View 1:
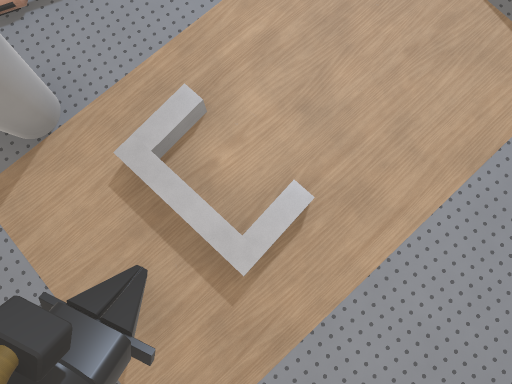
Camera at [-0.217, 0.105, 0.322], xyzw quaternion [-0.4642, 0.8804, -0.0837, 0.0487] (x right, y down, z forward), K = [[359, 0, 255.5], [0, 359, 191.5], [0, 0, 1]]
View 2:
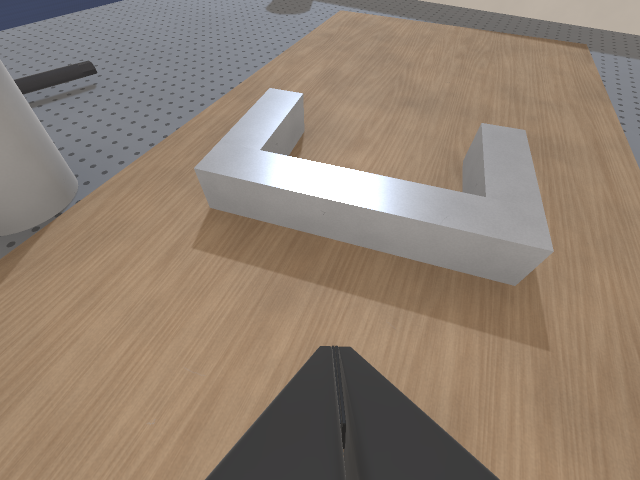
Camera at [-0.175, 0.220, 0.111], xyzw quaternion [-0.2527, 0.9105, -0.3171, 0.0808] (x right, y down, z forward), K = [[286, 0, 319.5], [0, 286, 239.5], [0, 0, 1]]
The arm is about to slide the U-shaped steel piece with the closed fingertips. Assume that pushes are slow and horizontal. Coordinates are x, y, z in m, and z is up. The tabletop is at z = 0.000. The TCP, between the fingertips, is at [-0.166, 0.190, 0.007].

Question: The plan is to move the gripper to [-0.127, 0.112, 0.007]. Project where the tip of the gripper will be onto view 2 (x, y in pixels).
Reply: [342, 188]

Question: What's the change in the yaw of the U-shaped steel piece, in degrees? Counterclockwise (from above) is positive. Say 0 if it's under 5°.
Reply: -10
